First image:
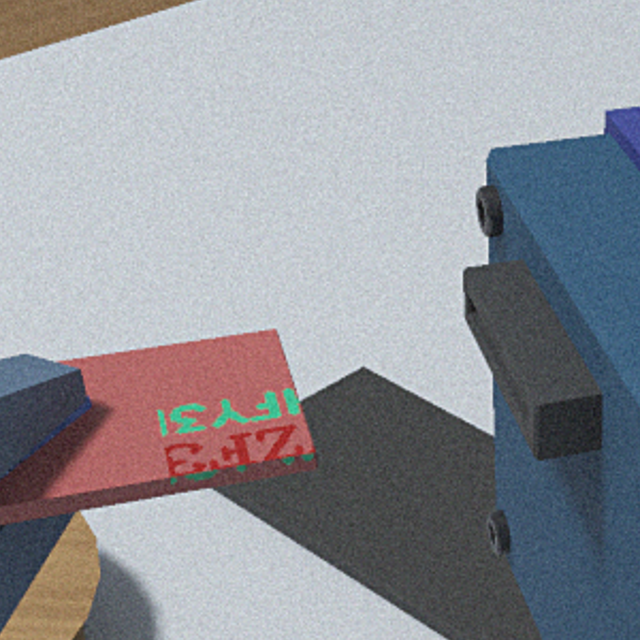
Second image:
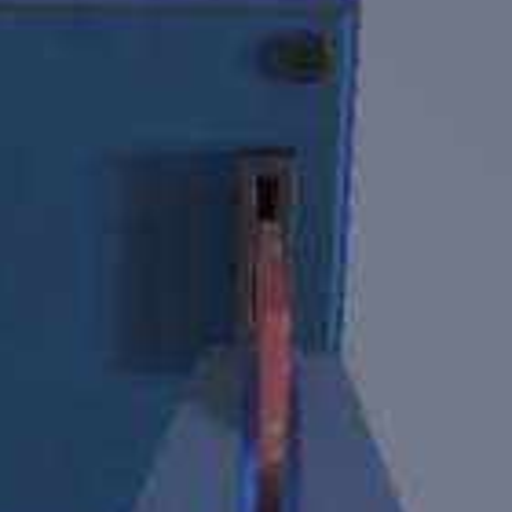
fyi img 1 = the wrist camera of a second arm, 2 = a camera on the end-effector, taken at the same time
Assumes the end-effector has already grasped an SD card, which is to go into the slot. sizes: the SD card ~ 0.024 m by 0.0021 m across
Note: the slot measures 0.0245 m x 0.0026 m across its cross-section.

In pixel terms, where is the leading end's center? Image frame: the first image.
(296, 395)

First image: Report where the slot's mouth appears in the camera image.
(496, 359)

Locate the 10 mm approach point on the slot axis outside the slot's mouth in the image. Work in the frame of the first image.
(405, 375)

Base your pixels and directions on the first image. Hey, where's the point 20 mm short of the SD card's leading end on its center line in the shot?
(97, 427)

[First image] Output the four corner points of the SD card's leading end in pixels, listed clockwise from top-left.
(277, 328), (316, 452), (318, 469), (278, 344)

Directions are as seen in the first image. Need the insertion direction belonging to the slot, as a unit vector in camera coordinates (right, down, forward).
[0.94, -0.18, 0.28]

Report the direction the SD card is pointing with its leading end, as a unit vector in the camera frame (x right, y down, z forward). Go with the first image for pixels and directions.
[0.94, -0.17, 0.28]

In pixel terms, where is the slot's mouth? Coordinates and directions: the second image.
(263, 276)

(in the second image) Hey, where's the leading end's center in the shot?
(264, 331)

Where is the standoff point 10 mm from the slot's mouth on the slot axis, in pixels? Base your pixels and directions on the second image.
(264, 299)

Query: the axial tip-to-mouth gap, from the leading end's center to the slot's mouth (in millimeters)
22 mm

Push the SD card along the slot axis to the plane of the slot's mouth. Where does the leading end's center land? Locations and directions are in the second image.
(262, 277)

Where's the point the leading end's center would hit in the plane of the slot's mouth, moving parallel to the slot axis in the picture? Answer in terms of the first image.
(496, 361)

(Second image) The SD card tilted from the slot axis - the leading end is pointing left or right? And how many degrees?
left, 0.3°

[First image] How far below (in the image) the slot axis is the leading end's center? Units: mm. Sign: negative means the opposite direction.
0
